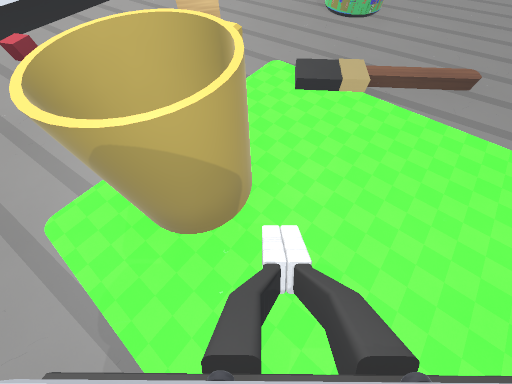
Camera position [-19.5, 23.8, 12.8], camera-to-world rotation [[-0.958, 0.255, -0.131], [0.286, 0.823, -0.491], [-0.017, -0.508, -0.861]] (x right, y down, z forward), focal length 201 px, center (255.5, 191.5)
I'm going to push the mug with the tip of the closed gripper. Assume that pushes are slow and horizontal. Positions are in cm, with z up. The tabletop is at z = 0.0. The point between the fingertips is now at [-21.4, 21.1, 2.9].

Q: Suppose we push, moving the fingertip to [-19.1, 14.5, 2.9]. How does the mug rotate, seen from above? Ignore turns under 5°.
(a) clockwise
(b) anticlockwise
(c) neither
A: b

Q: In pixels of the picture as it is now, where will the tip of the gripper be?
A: [211, 153]

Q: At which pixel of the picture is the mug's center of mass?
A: [187, 140]
